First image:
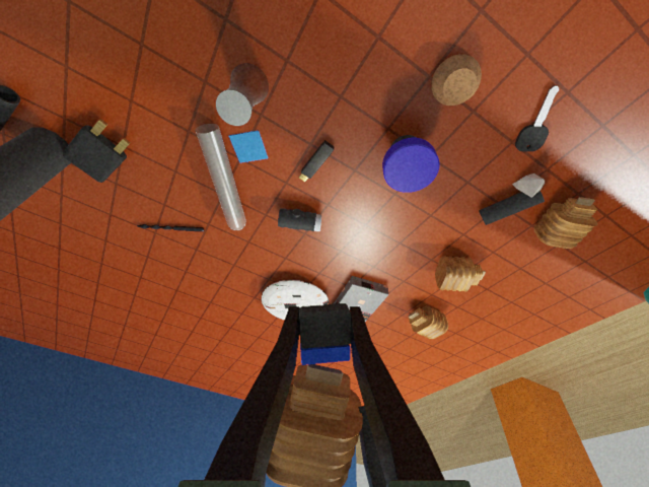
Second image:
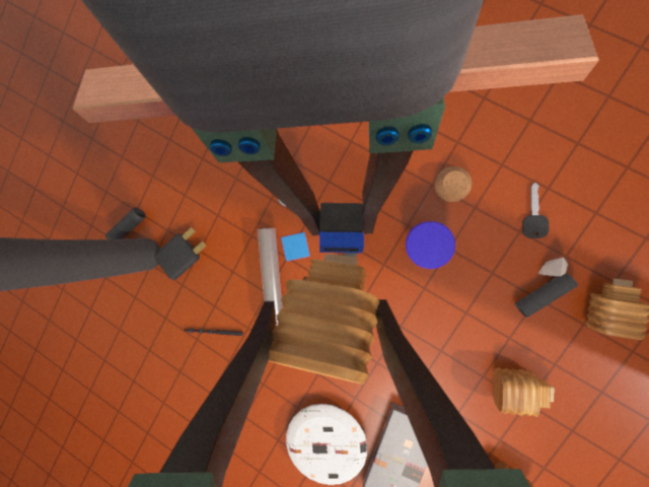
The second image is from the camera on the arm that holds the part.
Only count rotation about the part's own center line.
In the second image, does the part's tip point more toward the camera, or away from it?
Away
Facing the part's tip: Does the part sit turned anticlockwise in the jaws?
No
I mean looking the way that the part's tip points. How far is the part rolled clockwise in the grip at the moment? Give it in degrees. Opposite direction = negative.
-12
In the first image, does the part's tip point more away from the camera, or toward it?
Toward
